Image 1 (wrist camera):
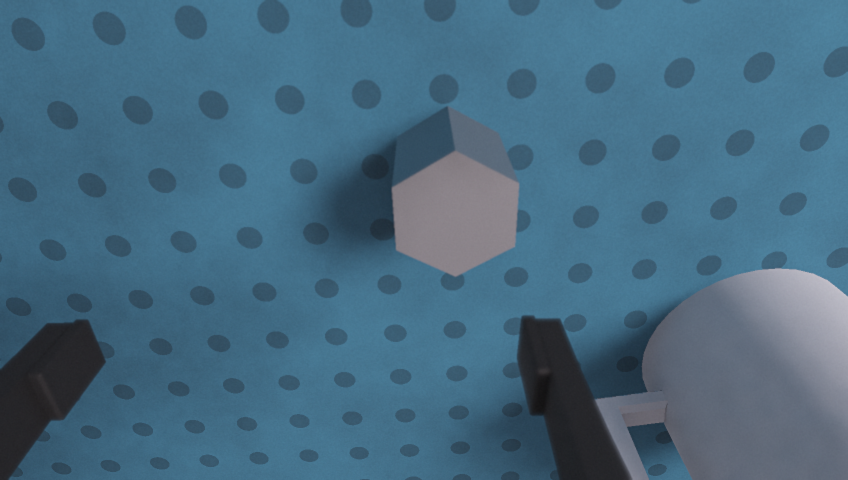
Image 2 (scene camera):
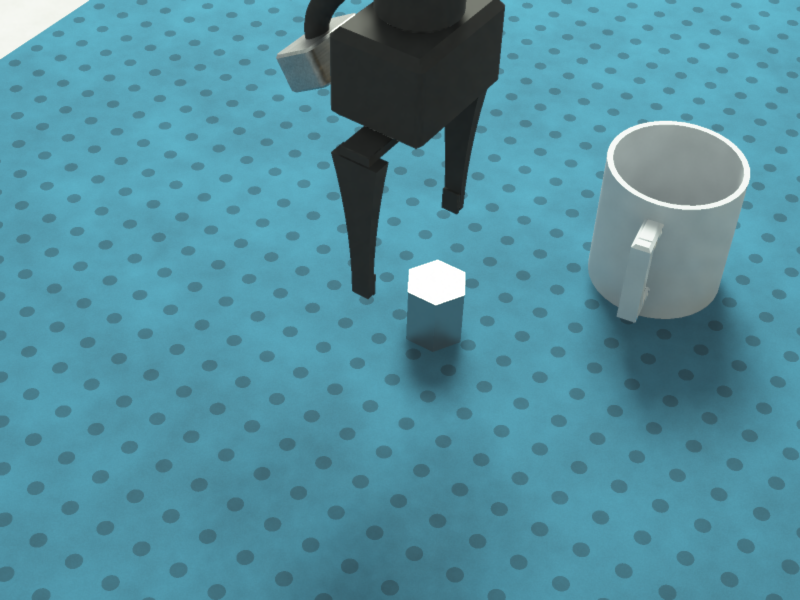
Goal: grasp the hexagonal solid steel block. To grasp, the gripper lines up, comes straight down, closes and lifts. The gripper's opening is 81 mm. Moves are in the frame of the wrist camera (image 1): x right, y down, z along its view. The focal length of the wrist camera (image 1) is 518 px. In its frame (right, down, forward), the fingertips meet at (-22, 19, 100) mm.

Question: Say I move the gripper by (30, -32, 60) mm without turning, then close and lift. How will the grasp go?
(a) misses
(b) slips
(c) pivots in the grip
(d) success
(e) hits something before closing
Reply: d

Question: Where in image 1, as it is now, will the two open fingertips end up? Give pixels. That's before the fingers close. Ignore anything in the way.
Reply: (317, 199) and (579, 197)
